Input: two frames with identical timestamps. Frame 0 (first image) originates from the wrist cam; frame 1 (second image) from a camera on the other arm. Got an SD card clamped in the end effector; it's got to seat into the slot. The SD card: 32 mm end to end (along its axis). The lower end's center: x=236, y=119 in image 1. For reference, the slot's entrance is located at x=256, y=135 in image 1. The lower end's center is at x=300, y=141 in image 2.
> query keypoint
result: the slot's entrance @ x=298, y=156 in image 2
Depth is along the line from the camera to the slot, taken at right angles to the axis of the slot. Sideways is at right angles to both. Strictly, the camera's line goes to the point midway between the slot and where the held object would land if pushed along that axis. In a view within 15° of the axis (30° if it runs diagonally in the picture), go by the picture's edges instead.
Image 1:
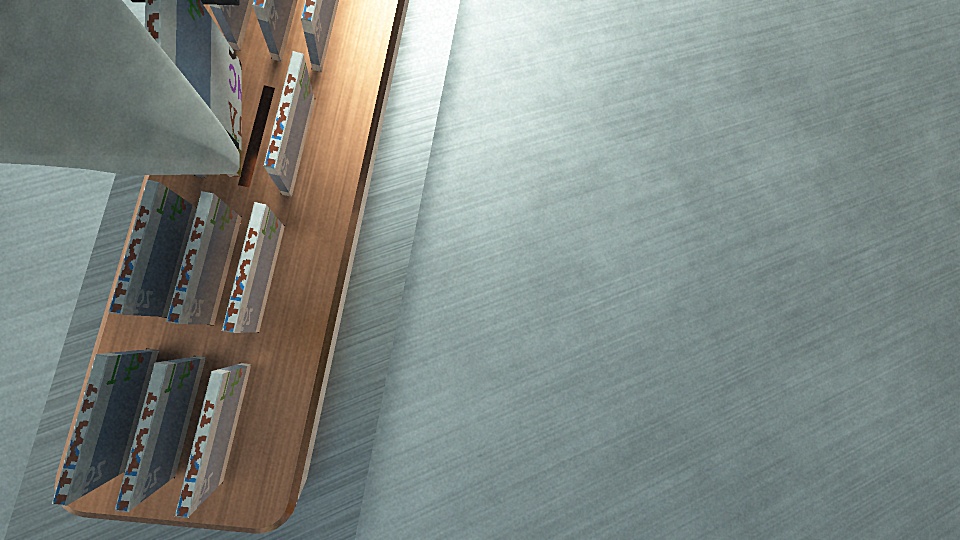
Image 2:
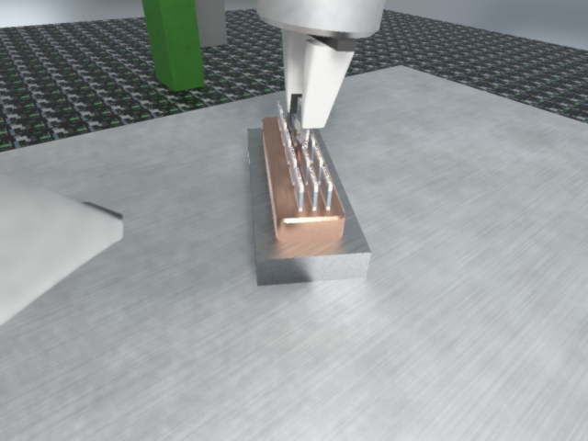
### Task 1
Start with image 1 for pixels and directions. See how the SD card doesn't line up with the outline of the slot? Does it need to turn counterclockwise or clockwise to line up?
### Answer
clockwise
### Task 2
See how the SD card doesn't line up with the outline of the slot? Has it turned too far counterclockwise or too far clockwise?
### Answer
counterclockwise
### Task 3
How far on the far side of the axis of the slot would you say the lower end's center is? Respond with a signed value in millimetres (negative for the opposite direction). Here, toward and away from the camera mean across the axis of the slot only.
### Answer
-0.7
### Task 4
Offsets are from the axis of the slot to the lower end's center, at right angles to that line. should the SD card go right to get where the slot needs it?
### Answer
yes
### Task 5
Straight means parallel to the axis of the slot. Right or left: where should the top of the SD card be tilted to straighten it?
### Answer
right
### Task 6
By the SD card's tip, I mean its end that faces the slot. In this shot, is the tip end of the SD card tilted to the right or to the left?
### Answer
It's tilted to the right.
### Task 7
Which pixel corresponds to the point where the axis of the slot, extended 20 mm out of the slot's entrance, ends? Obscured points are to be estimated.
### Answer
x=232, y=94
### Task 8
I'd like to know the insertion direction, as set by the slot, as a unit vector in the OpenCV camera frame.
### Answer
[-0.20, 0.13, 0.97]
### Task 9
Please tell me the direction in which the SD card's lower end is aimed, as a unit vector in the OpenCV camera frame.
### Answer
[-0.12, 0.12, 0.99]
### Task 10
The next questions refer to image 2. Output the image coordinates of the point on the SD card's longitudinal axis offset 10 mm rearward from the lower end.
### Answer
x=301, y=130
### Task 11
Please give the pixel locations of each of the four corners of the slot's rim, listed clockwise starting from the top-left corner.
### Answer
x=295, y=149, x=298, y=149, x=302, y=163, x=299, y=163
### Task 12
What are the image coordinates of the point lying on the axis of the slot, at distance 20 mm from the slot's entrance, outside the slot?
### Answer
x=299, y=133
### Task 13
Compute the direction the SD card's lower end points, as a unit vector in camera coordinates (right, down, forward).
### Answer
[-0.11, 0.80, 0.58]
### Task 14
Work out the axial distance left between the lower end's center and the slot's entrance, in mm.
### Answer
12.0 mm
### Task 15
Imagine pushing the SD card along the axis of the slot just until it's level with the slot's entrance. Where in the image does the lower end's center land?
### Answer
x=299, y=155
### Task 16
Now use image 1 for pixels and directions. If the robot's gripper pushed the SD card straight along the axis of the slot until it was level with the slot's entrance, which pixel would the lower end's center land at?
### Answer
x=250, y=142
